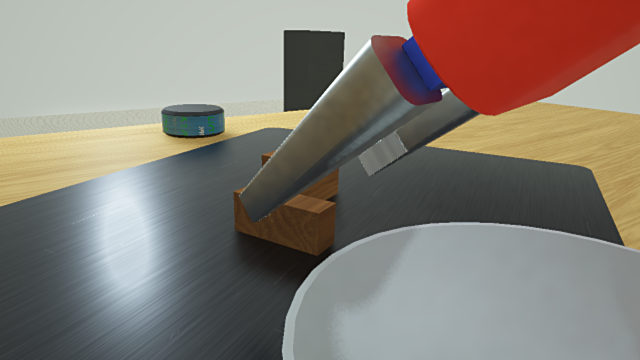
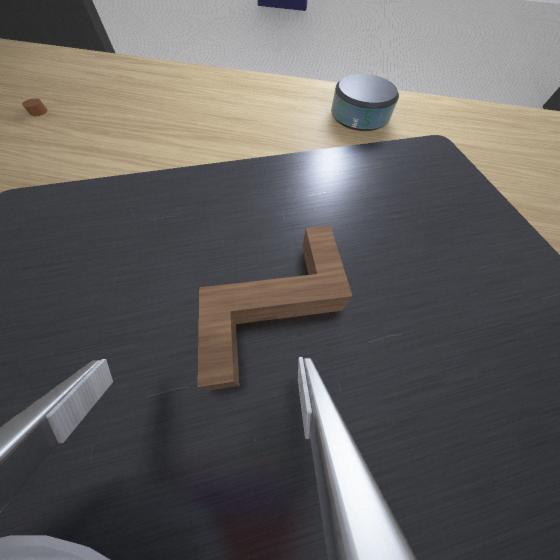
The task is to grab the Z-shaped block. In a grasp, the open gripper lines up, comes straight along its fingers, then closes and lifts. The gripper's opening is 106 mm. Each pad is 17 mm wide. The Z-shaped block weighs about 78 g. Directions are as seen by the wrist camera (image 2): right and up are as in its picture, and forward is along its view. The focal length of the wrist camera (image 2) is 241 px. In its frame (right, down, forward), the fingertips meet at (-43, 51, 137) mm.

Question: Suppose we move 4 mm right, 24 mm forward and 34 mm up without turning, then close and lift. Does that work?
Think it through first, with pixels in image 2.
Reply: Open fingertips: (142, 305) and (301, 304)
Their height above the table: 39 mm
Way in: clear.
Between the pads: nothing. They close 5 mm to the side of it.
Answer: No.

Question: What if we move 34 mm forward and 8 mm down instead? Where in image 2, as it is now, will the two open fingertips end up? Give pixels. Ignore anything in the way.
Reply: (144, 362) and (294, 361)

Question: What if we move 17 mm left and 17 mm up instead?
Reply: (79, 340) and (268, 339)

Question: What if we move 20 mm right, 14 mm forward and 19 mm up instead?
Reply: (158, 330) and (327, 329)

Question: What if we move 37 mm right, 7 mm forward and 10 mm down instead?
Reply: (181, 382) and (358, 380)

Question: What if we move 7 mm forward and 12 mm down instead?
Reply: (117, 386) and (297, 384)

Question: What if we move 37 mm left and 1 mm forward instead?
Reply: (45, 369) and (233, 367)

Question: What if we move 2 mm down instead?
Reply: (110, 373) and (298, 372)

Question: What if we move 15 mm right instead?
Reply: (136, 370) and (323, 368)
